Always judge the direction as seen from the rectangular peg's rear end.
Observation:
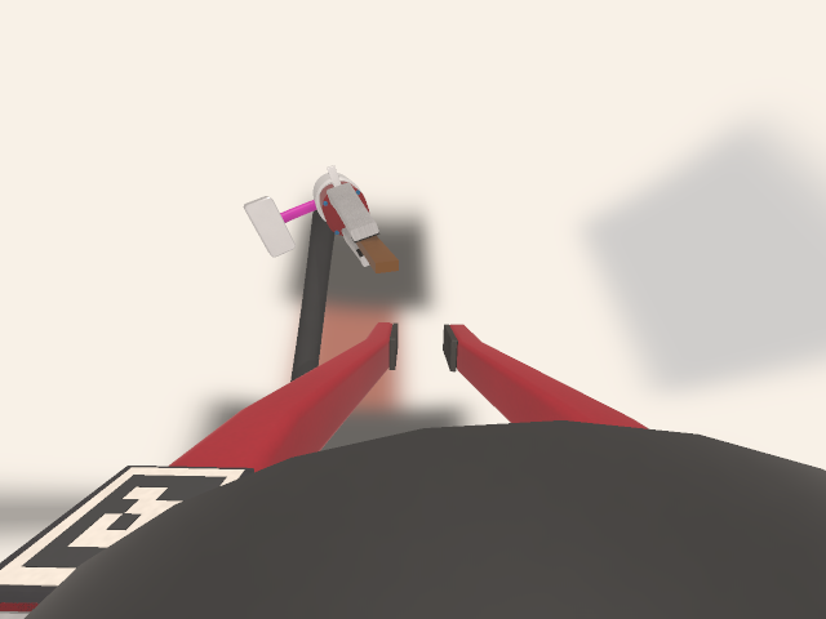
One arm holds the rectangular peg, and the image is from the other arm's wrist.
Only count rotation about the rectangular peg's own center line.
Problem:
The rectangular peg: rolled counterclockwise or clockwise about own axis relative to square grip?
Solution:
counterclockwise
